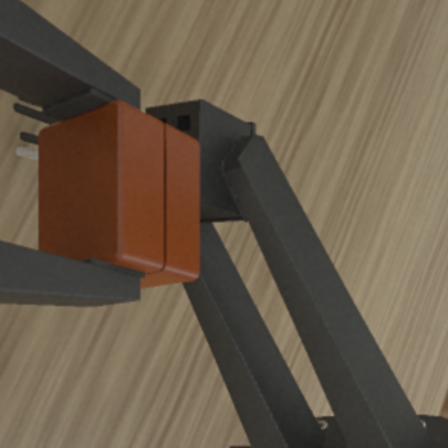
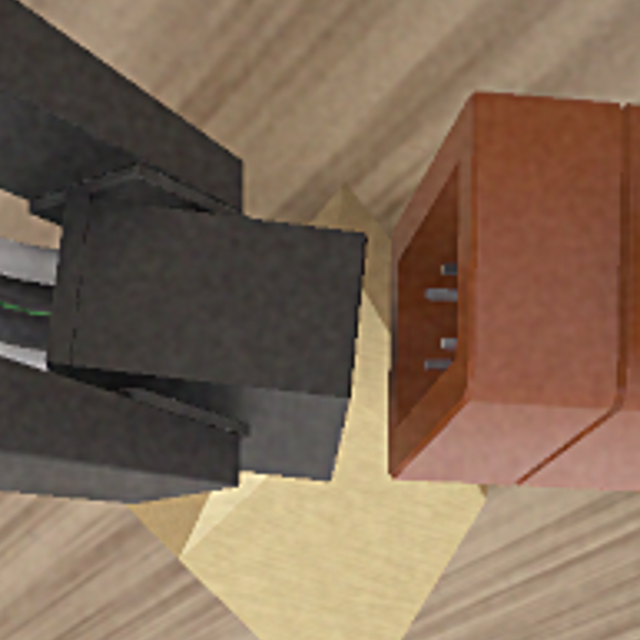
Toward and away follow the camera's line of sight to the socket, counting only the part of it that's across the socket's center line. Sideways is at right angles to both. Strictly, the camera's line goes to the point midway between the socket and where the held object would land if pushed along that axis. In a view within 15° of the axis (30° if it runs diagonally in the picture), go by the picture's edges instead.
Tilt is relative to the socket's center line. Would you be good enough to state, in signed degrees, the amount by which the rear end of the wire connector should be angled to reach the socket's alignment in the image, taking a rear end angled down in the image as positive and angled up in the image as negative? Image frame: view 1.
+3°
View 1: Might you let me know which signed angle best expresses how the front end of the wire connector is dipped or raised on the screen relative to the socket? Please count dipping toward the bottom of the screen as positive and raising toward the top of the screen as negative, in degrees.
+3°
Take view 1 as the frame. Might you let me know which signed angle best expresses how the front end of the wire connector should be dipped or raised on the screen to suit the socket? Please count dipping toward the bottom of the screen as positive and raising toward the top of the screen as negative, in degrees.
-3°
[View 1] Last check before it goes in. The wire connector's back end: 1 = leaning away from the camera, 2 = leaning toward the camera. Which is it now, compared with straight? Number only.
1
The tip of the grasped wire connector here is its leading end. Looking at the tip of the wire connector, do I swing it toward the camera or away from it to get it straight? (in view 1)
Away
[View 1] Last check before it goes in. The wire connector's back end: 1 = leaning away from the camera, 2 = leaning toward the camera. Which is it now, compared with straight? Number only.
1
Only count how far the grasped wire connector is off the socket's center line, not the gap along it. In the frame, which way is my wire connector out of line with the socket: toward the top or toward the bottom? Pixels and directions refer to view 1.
top
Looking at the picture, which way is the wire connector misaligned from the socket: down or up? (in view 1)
Up
